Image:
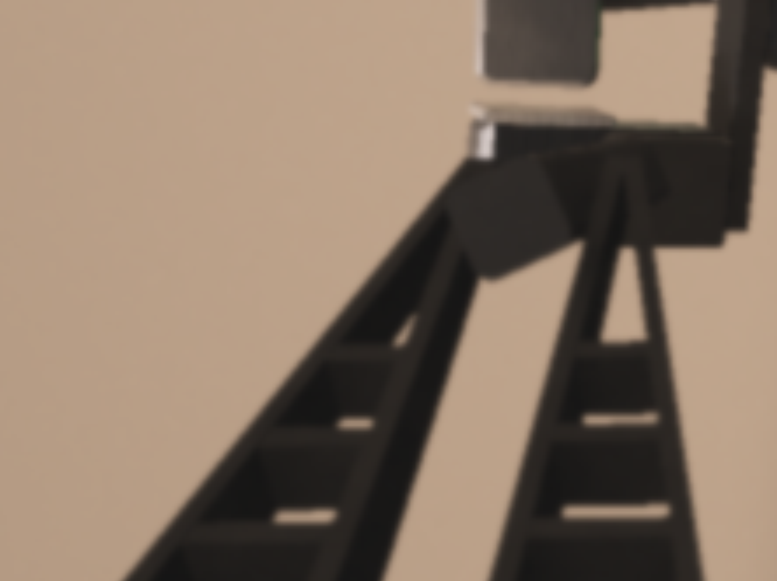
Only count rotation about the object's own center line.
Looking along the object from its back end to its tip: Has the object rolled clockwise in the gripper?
no
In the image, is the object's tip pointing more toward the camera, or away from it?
away
